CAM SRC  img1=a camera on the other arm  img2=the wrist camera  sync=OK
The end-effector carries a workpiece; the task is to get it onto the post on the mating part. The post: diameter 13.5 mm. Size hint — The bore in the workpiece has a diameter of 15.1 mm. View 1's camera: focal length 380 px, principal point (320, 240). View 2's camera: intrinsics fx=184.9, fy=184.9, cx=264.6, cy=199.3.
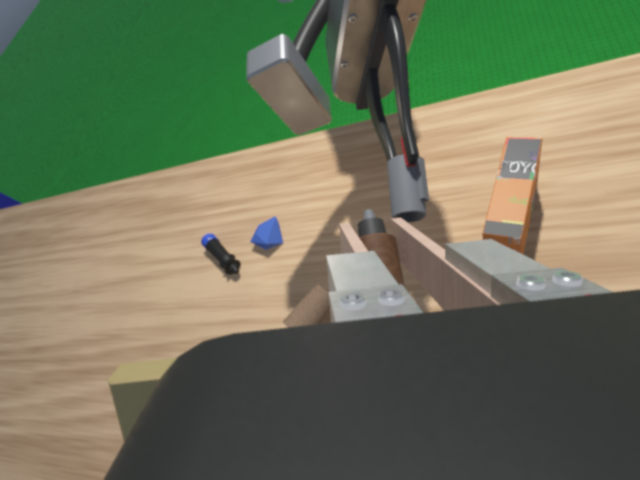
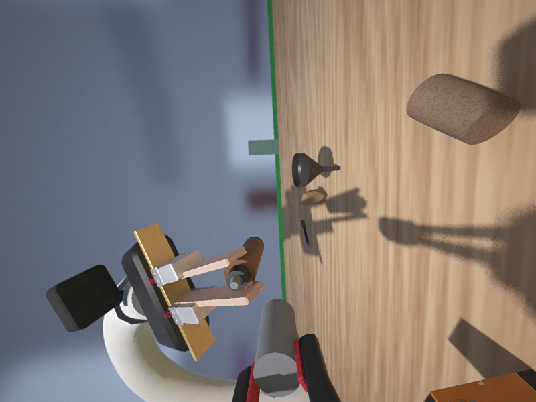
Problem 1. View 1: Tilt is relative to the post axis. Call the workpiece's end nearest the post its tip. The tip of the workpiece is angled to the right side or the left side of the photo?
It is angled to the left side.
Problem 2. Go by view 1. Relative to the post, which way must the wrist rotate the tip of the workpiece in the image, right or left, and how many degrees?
Right, 5 degrees
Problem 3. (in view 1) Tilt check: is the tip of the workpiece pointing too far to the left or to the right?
left
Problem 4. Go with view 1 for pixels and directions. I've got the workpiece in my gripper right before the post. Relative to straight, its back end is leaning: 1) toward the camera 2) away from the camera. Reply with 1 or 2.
1
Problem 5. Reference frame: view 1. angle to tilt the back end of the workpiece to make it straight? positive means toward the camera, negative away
-2°
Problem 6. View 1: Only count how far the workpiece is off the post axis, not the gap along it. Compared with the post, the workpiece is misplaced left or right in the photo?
Right
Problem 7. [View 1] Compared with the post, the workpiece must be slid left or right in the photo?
Left
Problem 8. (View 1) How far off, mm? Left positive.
-19.0 mm
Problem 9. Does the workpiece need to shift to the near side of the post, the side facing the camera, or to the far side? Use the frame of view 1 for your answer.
near
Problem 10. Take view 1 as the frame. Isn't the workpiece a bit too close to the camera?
No
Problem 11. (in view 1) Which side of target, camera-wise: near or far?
Far.
